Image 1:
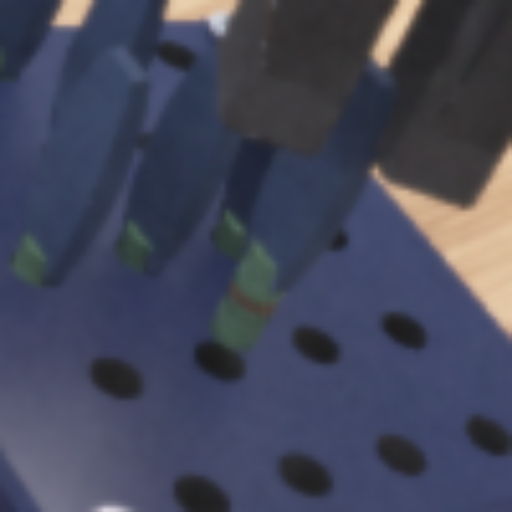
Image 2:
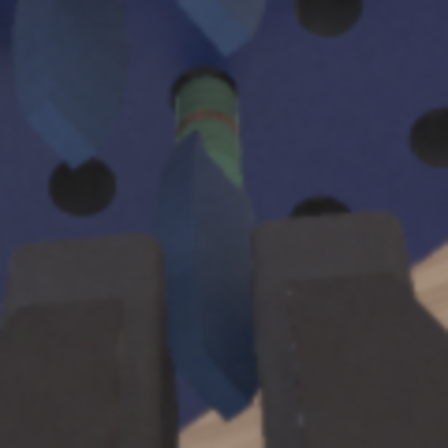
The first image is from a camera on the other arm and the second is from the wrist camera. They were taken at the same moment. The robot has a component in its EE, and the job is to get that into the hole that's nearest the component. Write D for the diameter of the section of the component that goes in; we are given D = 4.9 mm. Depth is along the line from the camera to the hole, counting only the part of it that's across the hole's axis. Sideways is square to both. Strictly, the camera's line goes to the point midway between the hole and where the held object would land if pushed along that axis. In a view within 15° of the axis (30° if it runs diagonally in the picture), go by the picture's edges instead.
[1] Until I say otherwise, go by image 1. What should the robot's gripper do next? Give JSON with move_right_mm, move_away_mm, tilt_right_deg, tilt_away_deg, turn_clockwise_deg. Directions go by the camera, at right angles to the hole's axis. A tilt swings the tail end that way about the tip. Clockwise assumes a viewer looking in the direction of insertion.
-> {"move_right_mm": 0.1, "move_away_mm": -1.0, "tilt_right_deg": 0, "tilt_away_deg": 0, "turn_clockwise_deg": 0}
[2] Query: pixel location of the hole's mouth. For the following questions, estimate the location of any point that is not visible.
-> [220, 361]
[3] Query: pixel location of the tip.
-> [232, 334]
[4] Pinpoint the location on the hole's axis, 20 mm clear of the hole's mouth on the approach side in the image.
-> [302, 206]
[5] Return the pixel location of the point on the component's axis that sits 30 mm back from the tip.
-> [361, 93]
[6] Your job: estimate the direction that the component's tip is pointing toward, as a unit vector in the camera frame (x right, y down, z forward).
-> [-0.32, 0.68, 0.66]
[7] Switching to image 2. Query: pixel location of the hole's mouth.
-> [204, 96]
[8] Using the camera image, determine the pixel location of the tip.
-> [206, 103]
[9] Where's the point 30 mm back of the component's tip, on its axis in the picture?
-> [213, 356]
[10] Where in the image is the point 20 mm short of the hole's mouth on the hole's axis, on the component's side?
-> [208, 246]
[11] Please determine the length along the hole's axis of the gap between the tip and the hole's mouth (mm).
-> 2.8 mm
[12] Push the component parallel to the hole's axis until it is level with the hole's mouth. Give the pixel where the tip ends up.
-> [205, 85]
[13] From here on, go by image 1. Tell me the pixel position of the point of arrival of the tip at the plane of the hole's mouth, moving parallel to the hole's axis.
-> [221, 354]
